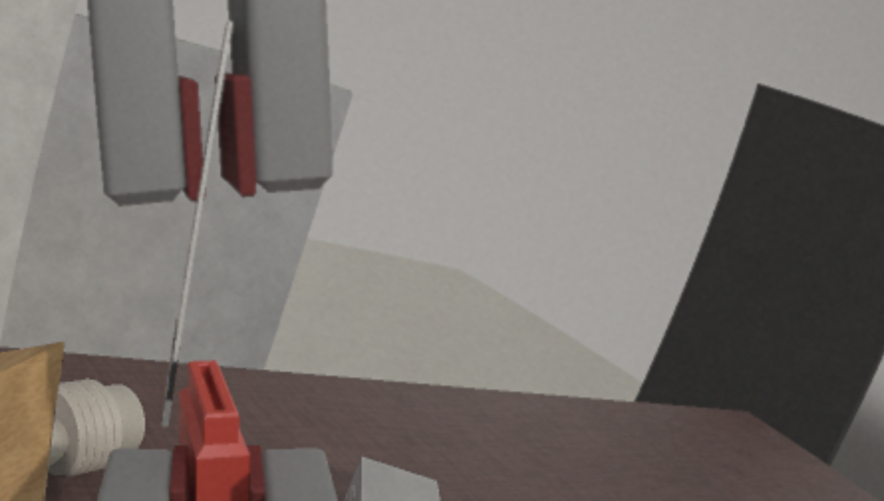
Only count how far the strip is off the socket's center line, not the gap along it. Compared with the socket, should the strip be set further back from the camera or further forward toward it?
Further back

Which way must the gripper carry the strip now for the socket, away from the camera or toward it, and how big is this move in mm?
Away from the camera, 9 mm.

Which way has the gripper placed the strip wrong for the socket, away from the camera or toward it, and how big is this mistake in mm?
Toward the camera, 9 mm.

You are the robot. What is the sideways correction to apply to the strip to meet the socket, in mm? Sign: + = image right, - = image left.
+7 mm

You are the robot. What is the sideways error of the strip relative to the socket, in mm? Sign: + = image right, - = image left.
-7 mm

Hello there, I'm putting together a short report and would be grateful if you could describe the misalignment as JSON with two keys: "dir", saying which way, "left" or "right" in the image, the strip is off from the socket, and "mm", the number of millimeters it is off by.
{"dir": "left", "mm": 7}

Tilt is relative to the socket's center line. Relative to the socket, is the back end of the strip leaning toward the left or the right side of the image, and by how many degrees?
Toward the right side, 9 degrees

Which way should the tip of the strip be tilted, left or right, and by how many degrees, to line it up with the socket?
Right, 9 degrees

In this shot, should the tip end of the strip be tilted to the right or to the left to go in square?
It should be tilted to the right.

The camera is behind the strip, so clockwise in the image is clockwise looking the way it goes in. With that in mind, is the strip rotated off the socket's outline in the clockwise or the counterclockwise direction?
It's rotated off in the clockwise direction.

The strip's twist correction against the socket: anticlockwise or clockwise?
The twist correction is anticlockwise.

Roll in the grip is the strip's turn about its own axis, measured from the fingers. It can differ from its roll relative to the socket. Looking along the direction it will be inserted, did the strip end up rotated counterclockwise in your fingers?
No
